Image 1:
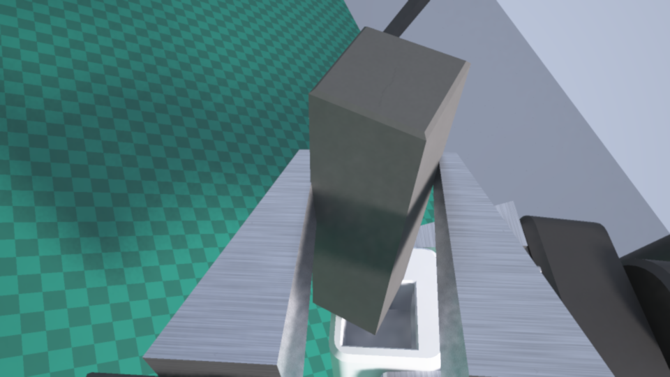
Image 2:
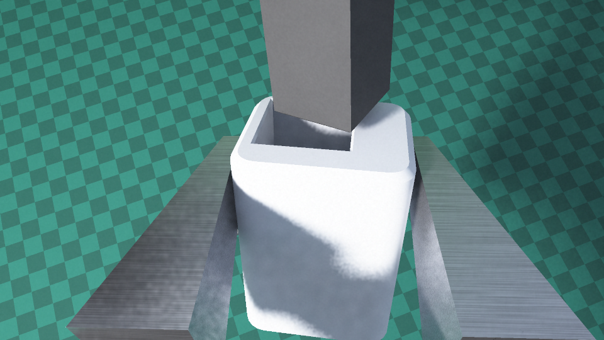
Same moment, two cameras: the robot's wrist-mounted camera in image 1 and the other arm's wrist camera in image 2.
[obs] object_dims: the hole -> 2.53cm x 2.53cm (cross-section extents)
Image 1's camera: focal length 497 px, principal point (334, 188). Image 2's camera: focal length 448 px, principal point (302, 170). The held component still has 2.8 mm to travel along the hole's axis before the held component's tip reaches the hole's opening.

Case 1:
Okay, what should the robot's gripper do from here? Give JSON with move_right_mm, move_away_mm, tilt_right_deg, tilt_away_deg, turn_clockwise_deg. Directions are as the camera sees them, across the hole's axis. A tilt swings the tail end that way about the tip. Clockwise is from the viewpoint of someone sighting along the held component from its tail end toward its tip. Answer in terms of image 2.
{"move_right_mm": -7.1, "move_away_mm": -6.9, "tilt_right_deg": 4, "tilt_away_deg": 4, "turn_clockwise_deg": -24}

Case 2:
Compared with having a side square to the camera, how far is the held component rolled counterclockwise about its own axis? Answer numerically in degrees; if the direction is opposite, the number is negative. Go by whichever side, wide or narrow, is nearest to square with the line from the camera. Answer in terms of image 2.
-30

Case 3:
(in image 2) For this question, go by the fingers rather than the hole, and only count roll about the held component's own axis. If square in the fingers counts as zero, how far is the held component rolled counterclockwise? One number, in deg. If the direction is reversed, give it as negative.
-24

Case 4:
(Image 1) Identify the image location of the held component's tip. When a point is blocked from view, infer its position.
(359, 291)

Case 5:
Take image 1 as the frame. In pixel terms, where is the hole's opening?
(379, 312)

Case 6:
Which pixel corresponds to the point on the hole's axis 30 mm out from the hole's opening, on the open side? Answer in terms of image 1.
(381, 267)

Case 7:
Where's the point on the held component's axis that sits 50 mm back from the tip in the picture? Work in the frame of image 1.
(370, 215)

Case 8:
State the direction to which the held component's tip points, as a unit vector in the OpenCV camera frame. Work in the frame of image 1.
[-0.03, 0.59, 0.81]

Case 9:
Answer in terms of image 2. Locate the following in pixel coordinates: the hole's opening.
(307, 122)

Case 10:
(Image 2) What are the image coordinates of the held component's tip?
(333, 102)

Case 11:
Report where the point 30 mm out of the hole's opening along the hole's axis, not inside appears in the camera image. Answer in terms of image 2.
(308, 14)

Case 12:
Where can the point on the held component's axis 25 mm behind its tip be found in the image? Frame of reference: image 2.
(330, 17)

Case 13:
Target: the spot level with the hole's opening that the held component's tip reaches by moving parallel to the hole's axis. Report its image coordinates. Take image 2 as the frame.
(332, 111)

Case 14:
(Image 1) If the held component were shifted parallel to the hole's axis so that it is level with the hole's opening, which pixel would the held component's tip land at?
(359, 295)

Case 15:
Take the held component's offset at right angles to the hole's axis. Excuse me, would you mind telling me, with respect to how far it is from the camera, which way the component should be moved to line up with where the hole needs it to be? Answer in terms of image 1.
Nearer the camera

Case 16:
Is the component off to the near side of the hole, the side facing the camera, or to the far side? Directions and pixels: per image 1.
far

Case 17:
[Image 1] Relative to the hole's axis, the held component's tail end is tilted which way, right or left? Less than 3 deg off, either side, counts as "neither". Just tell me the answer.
right

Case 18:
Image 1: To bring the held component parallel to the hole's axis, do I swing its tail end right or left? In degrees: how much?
left, 4 deg
